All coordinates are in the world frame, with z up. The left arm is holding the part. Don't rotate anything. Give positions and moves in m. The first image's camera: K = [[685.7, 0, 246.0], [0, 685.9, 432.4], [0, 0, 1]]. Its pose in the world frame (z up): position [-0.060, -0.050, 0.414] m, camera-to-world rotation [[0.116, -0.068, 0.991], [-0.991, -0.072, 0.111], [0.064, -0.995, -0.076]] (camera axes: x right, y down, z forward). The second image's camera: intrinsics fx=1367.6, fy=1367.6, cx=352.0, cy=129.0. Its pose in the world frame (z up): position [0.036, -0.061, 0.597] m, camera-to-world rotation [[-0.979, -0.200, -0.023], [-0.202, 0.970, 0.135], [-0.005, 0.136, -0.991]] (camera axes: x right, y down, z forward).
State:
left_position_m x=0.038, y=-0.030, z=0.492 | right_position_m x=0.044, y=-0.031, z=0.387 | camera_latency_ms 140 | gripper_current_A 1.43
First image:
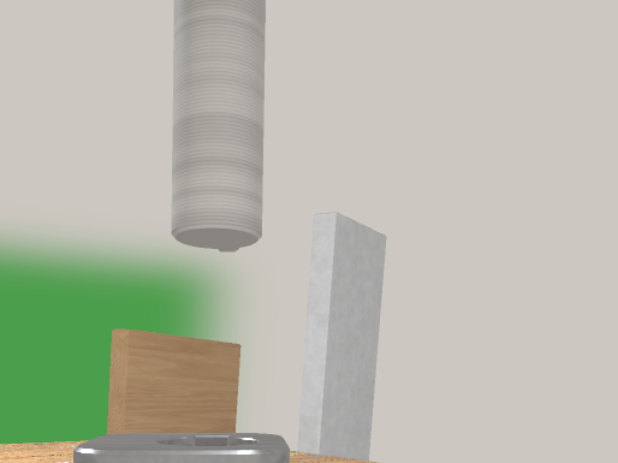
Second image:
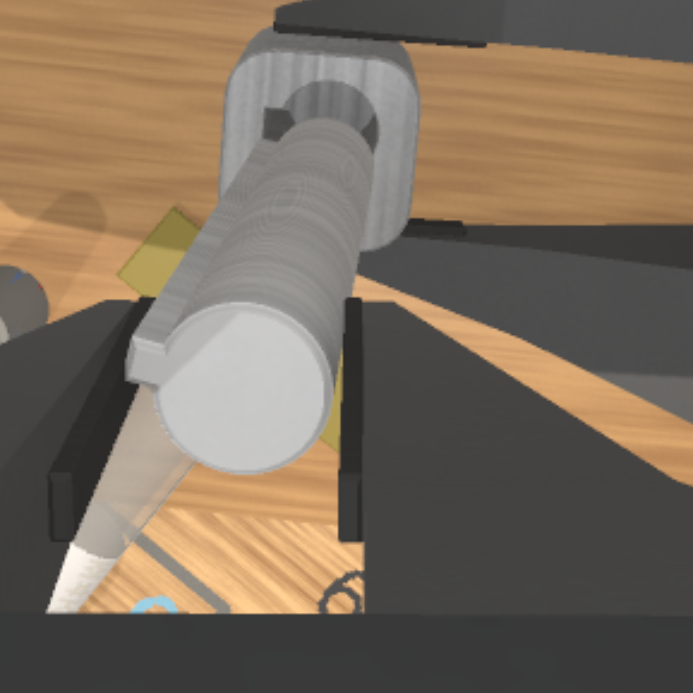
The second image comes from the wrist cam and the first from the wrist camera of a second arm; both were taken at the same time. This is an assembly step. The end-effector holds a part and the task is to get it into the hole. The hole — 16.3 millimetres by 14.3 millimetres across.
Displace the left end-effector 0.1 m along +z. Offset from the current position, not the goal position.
x=0.000, y=0.000, z=0.100
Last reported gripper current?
1.43 A
